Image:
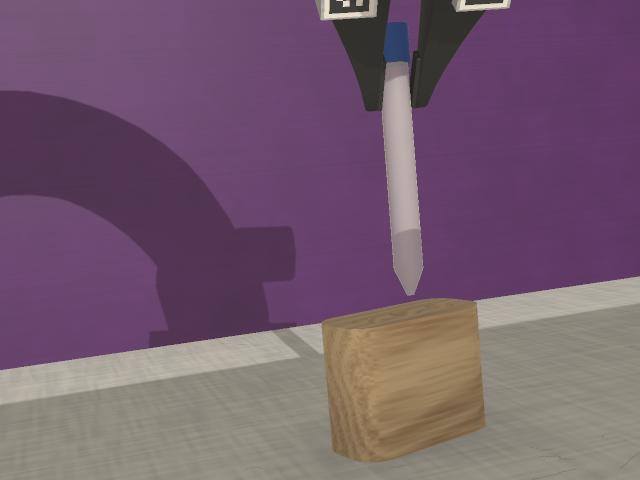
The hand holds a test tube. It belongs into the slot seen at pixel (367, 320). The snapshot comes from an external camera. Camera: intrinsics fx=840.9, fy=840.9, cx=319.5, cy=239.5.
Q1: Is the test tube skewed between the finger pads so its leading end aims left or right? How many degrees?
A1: 1° left

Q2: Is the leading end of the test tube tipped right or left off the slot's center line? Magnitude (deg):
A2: 0°

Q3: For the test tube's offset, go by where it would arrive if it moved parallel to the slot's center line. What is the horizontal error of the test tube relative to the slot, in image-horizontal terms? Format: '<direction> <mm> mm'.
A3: right 15.7 mm

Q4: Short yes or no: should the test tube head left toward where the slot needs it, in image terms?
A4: Yes
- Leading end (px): (410, 294)
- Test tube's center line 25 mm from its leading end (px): (405, 224)
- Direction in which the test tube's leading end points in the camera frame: [0.08, 1.00, 0.05]
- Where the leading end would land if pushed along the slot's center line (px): (412, 318)
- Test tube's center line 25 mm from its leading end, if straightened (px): (405, 224)
